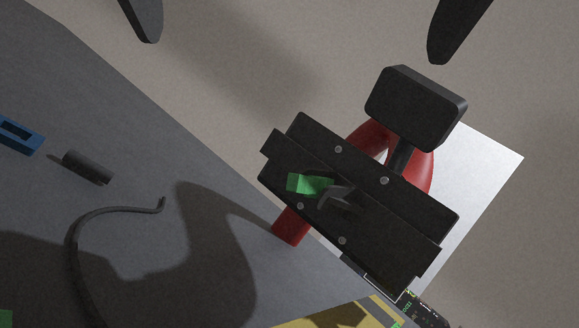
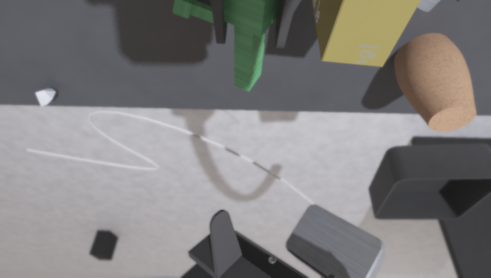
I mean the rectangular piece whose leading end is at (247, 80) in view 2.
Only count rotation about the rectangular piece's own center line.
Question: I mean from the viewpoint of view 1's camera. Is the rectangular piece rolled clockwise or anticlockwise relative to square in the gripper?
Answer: anticlockwise

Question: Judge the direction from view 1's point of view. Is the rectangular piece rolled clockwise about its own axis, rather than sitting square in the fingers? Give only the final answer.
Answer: no

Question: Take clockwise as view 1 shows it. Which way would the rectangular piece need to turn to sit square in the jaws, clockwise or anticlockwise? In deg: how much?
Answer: clockwise, 26°

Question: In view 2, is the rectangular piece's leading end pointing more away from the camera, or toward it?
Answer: away
